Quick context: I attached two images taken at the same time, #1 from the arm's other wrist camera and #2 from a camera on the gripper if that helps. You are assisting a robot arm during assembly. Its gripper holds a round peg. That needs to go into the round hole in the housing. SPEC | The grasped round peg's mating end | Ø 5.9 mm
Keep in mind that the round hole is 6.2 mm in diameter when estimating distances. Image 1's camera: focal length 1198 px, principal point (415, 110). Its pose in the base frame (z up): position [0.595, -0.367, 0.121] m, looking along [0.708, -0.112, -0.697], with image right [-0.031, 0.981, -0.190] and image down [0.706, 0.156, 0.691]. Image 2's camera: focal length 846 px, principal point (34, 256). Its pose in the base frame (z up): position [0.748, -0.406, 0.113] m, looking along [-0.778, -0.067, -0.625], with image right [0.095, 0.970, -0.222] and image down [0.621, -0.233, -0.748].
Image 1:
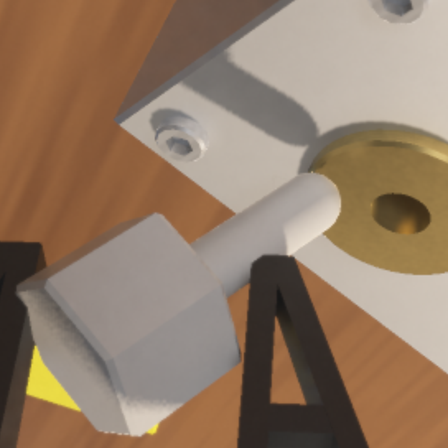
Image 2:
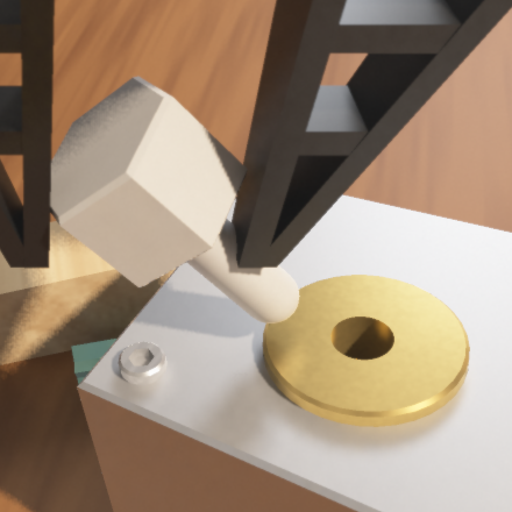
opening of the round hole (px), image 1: (400, 214)
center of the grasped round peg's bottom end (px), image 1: (332, 188)
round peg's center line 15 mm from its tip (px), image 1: (210, 269)
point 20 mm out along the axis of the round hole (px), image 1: (355, 383)
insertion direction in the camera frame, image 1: [0.19, -0.69, 0.70]
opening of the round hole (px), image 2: (362, 337)
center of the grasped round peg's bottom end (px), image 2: (286, 309)
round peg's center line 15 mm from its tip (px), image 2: (197, 232)
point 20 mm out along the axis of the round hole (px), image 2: (366, 184)
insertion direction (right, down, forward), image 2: [0.22, 0.75, 0.63]
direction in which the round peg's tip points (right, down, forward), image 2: [0.72, 0.54, 0.44]
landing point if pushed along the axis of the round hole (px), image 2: (286, 322)
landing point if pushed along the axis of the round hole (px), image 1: (337, 173)

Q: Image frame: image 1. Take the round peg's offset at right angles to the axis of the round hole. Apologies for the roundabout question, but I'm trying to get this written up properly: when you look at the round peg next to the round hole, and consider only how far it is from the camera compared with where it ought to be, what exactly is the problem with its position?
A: It's too close to the camera

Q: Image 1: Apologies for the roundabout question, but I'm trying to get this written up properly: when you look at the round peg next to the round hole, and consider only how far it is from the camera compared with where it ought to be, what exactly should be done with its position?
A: Move it farther from the camera

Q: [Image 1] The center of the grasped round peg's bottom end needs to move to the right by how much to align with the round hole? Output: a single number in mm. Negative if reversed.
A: 7

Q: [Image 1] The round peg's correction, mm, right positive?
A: 7 mm

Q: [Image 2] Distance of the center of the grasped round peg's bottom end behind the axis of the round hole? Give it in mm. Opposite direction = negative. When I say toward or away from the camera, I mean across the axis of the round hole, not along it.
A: 2

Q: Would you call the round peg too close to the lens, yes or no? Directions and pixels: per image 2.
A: No
